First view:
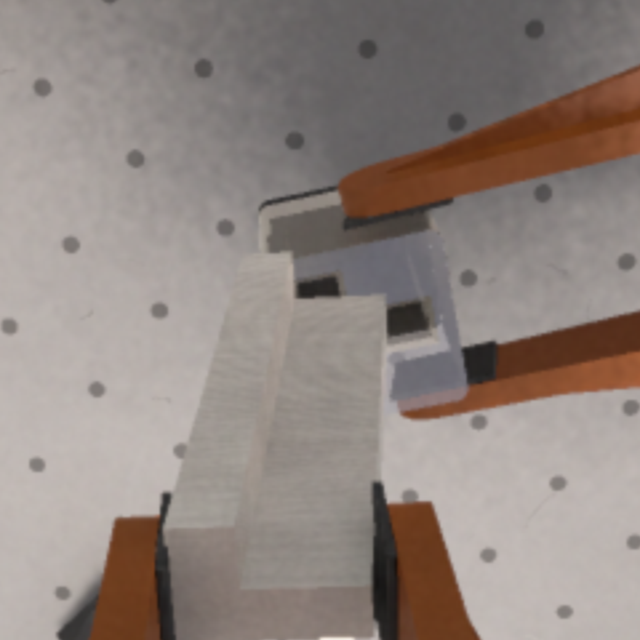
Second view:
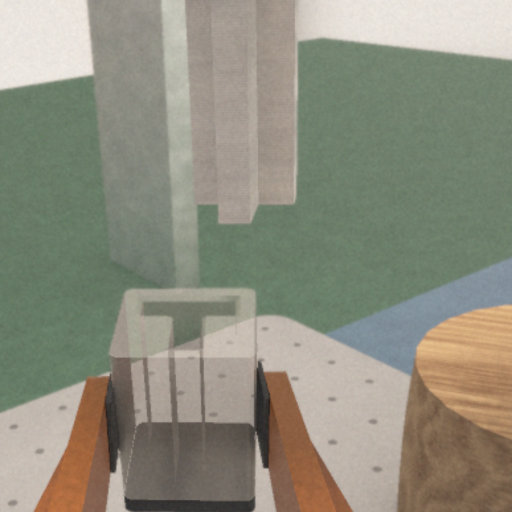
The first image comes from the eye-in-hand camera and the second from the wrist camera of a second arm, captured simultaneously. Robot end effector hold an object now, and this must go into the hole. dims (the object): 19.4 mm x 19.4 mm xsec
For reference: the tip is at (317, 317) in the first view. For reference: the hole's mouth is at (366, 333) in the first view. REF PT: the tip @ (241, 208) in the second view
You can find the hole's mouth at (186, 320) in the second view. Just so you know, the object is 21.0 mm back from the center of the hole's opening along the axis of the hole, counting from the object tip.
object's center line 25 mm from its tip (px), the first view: (306, 386)

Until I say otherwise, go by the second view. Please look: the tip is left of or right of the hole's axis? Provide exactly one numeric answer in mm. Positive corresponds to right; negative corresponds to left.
11.3

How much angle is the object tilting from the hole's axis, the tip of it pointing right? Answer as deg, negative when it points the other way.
1.1

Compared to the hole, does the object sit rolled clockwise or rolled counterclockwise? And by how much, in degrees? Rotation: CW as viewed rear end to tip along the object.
clockwise, 7.6°
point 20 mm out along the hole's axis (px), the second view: (182, 227)
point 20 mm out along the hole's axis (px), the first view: (376, 377)

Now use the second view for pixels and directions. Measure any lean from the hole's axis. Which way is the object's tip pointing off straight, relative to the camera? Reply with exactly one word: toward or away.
toward

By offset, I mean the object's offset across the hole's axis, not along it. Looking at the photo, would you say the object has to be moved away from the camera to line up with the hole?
No

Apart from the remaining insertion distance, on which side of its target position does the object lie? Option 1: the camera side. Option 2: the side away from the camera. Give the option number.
2
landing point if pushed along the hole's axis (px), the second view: (241, 304)
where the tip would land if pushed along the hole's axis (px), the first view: (310, 274)

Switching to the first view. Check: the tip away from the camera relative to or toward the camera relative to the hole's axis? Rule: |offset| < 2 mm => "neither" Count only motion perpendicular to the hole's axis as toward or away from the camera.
toward

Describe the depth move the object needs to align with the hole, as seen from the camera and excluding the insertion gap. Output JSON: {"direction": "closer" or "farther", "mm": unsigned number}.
{"direction": "farther", "mm": 10.9}
